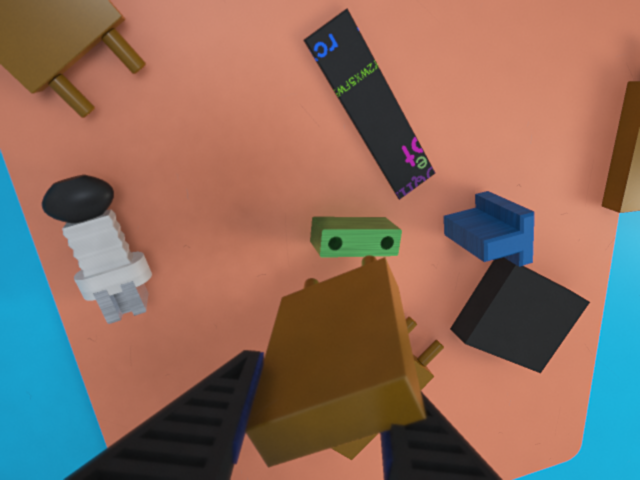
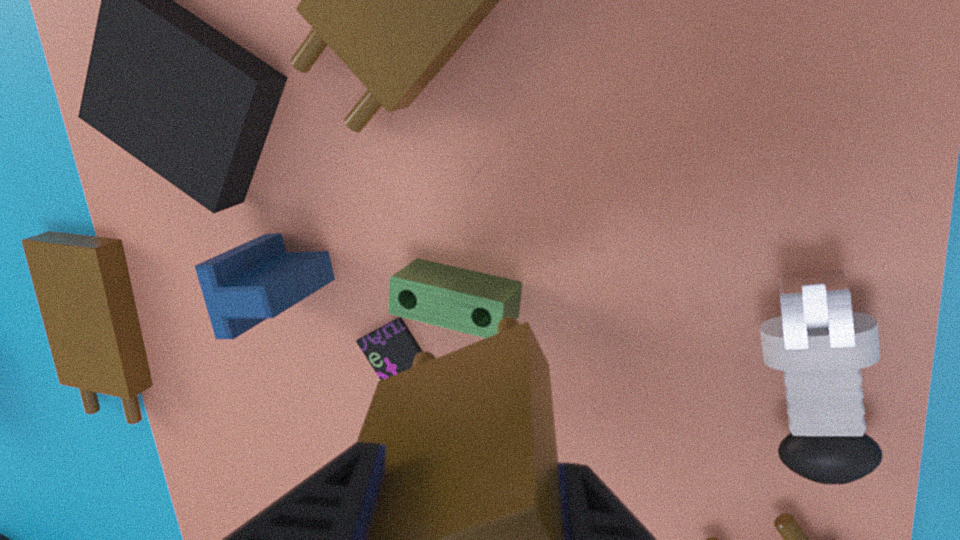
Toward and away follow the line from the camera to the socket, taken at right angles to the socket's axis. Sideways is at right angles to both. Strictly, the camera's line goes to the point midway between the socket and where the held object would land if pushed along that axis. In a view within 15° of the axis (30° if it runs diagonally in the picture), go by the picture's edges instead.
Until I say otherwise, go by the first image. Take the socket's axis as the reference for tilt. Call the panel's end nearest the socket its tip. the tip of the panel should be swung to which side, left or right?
left

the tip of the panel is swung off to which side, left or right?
right

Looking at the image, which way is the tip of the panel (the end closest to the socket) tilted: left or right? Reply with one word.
right

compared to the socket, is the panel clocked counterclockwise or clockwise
counterclockwise

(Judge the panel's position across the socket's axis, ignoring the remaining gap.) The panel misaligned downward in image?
Yes

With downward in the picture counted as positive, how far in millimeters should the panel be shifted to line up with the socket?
-1.8 mm

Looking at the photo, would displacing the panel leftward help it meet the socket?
No

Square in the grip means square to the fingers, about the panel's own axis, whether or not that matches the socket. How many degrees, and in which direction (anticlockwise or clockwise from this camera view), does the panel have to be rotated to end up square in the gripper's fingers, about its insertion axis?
30.1°, clockwise
